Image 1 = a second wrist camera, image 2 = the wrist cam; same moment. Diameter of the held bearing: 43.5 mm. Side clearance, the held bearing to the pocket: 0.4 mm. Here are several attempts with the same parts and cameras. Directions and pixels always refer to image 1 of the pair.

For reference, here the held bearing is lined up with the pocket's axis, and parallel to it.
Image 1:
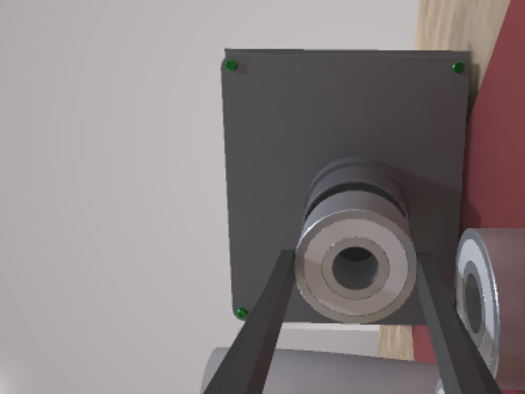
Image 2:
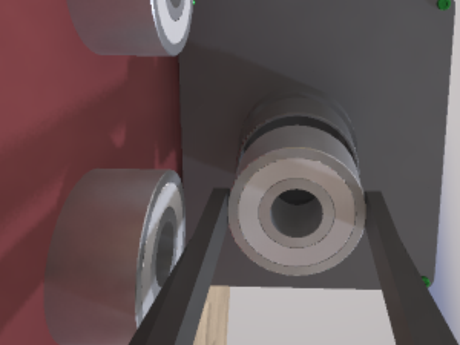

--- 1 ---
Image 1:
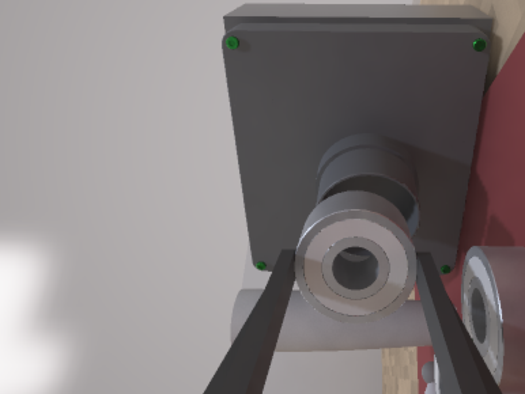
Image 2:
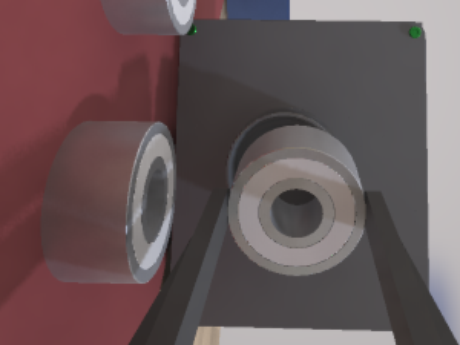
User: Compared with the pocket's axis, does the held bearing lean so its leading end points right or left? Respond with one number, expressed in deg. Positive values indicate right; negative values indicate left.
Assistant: 0

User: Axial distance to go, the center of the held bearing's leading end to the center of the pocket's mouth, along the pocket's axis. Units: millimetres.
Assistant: 17.6 mm

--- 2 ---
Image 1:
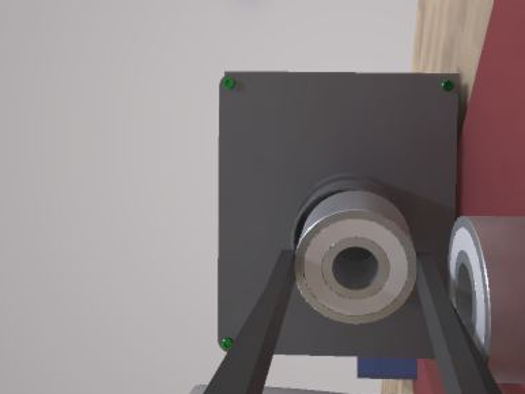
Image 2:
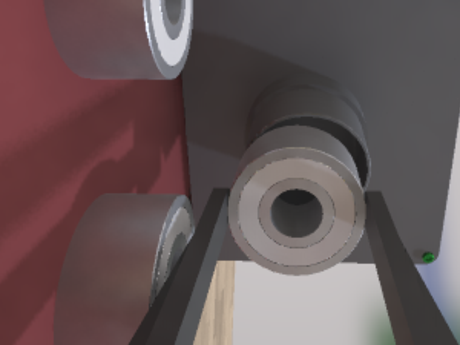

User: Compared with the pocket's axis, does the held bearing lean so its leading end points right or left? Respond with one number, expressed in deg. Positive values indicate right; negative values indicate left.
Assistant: -1

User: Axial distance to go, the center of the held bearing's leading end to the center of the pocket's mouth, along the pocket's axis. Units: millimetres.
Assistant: 5.3 mm

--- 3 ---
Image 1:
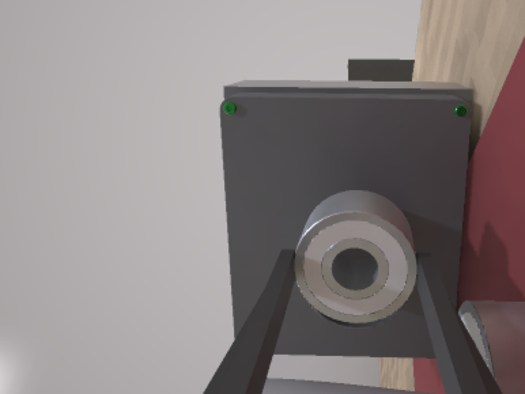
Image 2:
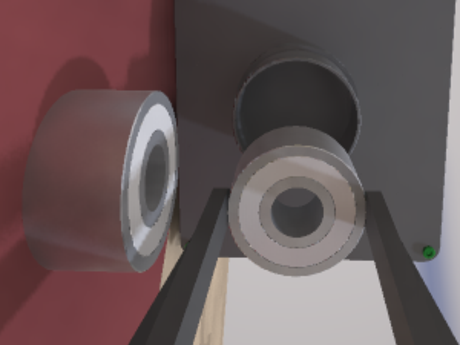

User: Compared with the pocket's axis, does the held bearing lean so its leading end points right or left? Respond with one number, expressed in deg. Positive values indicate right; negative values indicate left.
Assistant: 2

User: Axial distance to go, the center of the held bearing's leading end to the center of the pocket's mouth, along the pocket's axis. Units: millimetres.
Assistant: 5.5 mm
